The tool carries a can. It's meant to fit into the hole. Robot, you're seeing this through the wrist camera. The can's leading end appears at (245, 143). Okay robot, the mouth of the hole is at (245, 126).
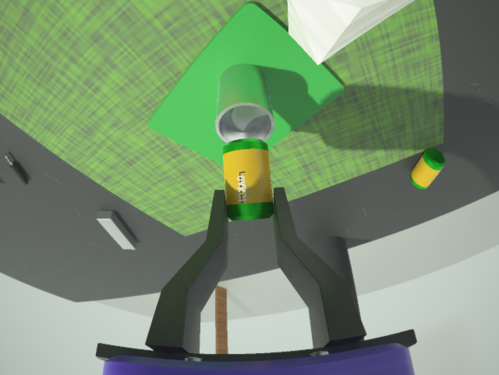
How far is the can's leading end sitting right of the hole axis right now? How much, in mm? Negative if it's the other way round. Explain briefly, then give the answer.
Leading end at (245, 143), hole at (245, 126)
Gap along the axis ≈ 6.0 mm
Pushed straight in, it lands at (244, 135)
Its miss has a component of 0.9 px left
Scale that way ≈ 1.99 px/mm
Offset = 0.9 / 1.99 = 0.5 mm
Final answer: -0.5
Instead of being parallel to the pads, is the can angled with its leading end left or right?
left
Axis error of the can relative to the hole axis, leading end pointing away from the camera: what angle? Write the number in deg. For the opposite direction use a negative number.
-31
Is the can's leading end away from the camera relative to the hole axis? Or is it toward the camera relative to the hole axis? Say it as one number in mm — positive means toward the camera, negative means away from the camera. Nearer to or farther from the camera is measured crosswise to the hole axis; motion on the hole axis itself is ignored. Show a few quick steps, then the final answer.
Leading end at (245, 143), hole at (245, 126)
Gap along the axis ≈ 6.0 mm
Pushed straight in, it lands at (244, 135)
Its miss has a component of 8.7 px away from the camera
Scale that way ≈ 1.47 px/mm
Offset = 8.7 / 1.47 = 5.9 mm
Final answer: -5.9
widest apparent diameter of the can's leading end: 37 px
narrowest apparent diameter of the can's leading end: 9 px
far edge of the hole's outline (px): (245, 145)
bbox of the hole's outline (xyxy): [218, 105, 271, 145]
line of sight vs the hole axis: 41°
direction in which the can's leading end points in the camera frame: [-0.08, -0.99, 0.09]
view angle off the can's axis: 76°
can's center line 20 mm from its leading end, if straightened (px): (246, 174)
